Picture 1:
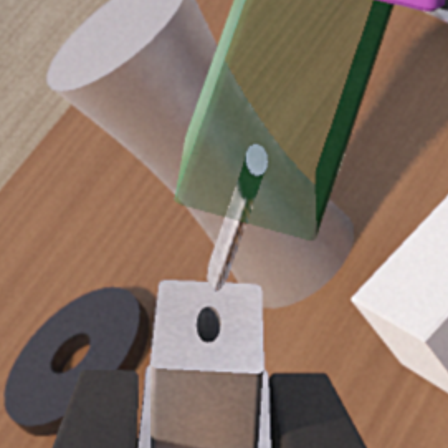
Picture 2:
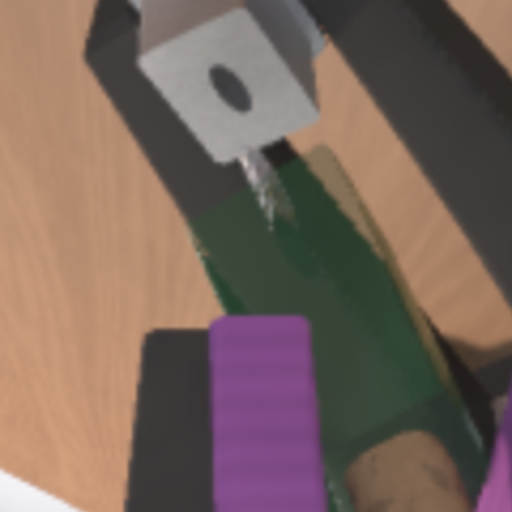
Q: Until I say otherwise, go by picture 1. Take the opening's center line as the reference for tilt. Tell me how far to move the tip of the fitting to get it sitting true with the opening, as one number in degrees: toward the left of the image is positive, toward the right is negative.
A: -14°

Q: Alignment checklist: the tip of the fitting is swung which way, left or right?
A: left

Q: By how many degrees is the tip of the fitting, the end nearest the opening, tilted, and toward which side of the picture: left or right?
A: 14° to the left

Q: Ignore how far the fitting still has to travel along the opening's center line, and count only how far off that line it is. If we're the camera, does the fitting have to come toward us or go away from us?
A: away from us

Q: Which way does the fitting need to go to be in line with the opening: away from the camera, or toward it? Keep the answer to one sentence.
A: It needs to go away from the camera.

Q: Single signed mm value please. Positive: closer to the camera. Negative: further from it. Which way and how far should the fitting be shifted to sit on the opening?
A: -3.1

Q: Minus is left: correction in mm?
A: -0.6 mm

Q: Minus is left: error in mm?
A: 0.6 mm

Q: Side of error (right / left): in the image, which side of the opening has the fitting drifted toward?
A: Right
